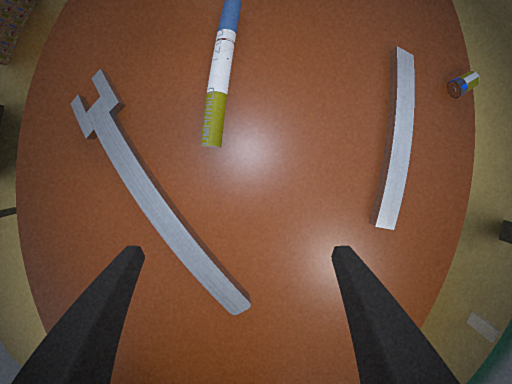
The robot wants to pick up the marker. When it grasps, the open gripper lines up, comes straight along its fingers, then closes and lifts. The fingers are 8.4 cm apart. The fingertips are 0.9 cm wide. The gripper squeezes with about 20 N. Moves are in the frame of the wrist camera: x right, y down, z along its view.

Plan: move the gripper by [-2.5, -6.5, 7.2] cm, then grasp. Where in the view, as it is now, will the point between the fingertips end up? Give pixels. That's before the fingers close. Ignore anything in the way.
[211, 140]

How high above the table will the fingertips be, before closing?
0.7 cm

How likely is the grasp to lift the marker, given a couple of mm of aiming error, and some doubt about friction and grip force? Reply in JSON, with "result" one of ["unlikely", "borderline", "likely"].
{"result": "likely"}

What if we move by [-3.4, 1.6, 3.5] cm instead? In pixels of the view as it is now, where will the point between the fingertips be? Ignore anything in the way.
[185, 261]

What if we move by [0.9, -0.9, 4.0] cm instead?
[255, 221]
